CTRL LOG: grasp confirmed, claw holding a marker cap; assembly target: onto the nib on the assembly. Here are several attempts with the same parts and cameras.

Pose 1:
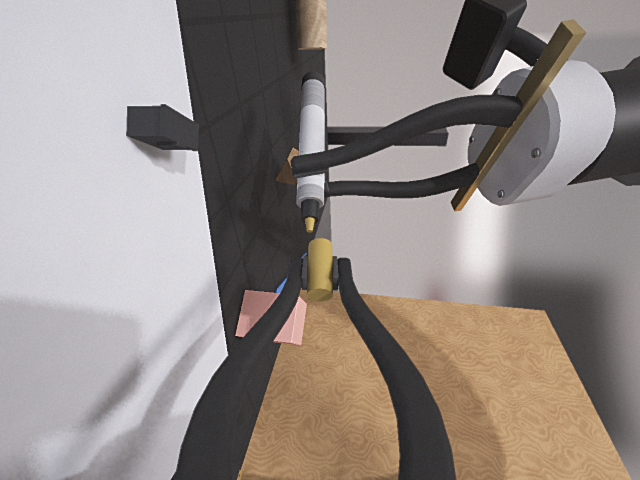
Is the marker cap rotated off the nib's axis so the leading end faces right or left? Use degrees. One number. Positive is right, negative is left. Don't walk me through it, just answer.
0
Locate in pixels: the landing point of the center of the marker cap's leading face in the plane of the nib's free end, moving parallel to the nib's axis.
[320, 241]

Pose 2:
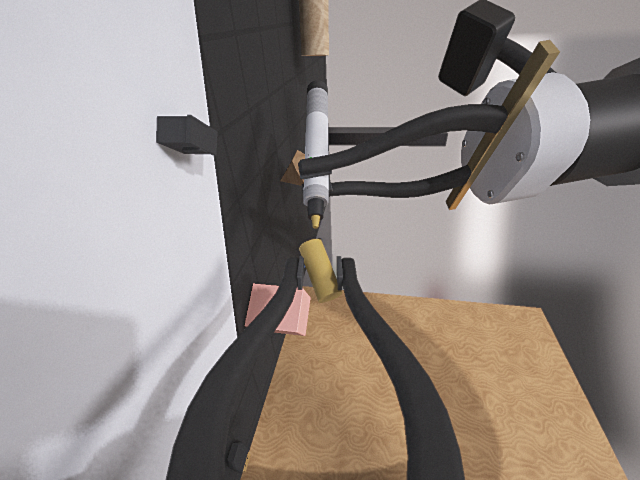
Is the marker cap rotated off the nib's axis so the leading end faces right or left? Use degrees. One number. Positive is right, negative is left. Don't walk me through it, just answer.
-20
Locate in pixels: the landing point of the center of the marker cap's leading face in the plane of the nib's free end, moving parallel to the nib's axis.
[310, 224]

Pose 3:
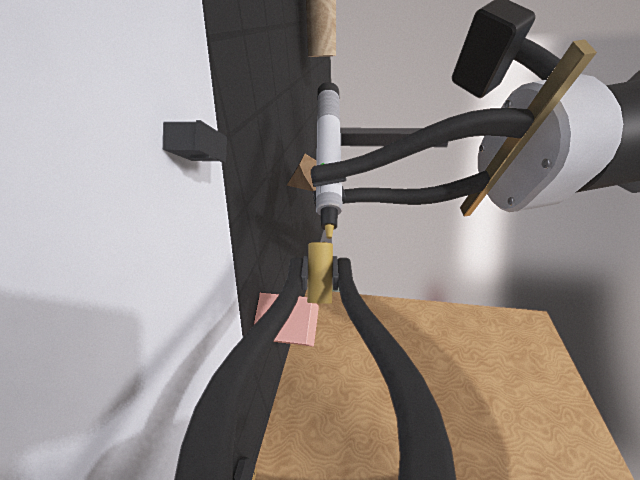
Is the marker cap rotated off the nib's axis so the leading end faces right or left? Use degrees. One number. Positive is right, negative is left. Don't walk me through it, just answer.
1
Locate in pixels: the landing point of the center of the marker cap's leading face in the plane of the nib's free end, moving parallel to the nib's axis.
[320, 237]
